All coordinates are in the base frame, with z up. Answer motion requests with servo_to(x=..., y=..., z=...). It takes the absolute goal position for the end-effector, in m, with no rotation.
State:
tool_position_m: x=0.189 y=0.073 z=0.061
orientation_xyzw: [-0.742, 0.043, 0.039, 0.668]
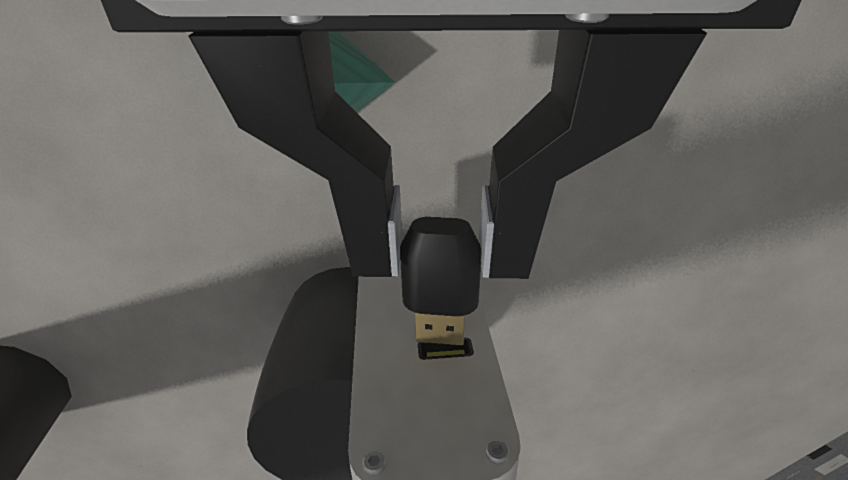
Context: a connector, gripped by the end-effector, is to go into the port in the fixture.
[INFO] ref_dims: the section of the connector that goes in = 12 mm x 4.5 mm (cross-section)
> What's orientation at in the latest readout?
[-0.742, 0.043, 0.039, 0.668]
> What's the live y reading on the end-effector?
0.073 m
